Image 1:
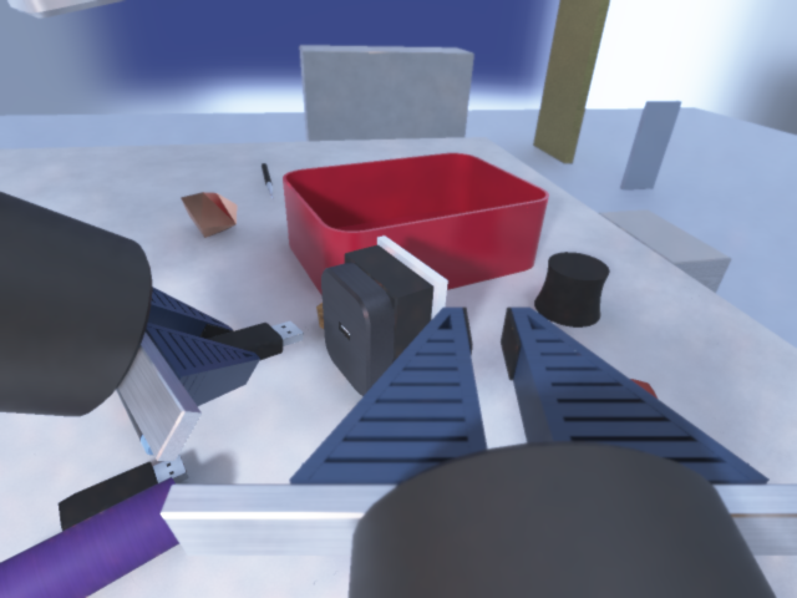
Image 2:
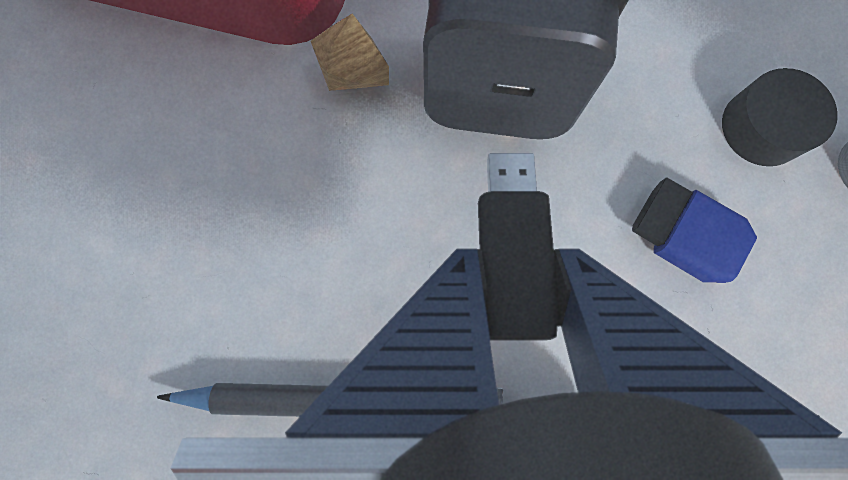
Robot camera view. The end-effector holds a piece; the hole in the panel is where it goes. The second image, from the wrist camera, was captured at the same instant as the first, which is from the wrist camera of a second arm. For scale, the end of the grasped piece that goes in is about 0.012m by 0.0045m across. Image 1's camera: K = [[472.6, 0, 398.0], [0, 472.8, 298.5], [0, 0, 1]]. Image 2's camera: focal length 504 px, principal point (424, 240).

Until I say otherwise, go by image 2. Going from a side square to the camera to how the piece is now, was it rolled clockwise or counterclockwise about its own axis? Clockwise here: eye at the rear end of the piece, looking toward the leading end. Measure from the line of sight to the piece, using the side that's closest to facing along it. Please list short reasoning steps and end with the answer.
Across its leading end, its midline runs from (487, 156) to (532, 156)
Square to the camera, that would run from (487, 158) to (533, 154)
So it's rolled about 11° clockwise
=> clockwise
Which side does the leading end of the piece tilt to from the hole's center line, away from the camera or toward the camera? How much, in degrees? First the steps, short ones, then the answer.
If it were straight, the piece would be seen about 68° from end-on
It's seen about 62° from end-on
Its rear end leans 68 - 62 = 6° toward the camera, so its leading end points away from the camera
=> 6° away
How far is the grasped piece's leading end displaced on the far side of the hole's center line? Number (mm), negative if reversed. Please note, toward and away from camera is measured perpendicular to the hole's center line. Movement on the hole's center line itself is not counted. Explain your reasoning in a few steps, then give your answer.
Image 2: leading end at (510, 156), hole at (512, 90)
Image 1: leading end at (296, 330), hole at (344, 331)
Let g be the gap along the axis, d the offset away from image 2's camera, and s the offset to the right in image 2
s ≈ 1.3 mm
In image 2 it looks 17.0 mm out along the axis: 0.87 g + 0.49 d = 17.0
In image 1 it looks -8.0 mm across the axis (down is positive): 0.83 d + 0.55 s = -8.0
Solving: g = 25.5 mm, d = -10.5 mm
=> -10.5
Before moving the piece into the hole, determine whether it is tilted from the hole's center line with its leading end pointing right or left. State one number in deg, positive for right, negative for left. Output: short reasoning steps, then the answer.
Leading end at (510, 156)
30 mm back along its center line: (516, 265)
If it were straight, that would be at (497, 267)
The difference has a component of 18.5 px right
At about 4.04 px/mm, that's 18.5 / 4.04 = 4.6 mm
Its rear end leans asin(4.6 / 30) = 9° that way, so its leading end points left
=> -9
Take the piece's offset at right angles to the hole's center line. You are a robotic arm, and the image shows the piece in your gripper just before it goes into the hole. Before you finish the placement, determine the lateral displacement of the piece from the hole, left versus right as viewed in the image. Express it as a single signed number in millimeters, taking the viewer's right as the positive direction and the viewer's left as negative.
+1.3 mm
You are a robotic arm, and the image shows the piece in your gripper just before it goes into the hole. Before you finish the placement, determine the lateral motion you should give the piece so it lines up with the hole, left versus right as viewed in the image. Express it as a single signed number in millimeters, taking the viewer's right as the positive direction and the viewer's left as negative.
-1.3 mm
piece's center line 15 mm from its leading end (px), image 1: (268, 339)
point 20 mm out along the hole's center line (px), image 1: (308, 344)
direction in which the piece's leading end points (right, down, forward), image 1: [0.74, -0.23, 0.63]
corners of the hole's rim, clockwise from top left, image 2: (493, 83), (535, 88), (531, 96), (491, 91)
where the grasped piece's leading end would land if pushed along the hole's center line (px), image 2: (519, 71)
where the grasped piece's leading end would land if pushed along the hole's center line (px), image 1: (344, 314)
